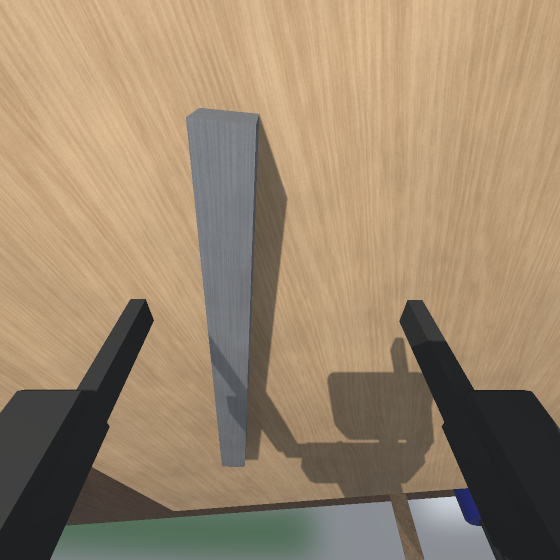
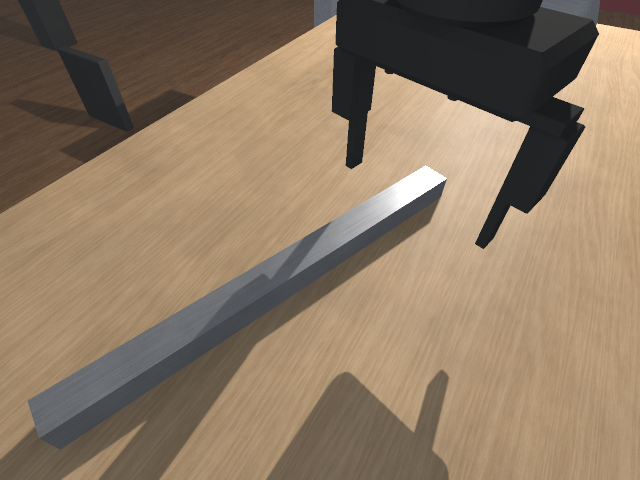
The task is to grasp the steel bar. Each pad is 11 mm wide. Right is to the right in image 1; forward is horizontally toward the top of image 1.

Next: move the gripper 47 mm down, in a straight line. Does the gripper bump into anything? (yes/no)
yes

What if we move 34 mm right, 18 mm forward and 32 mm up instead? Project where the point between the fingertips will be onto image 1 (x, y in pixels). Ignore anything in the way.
(415, 345)

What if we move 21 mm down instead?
(277, 274)

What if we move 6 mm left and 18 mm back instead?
(263, 339)
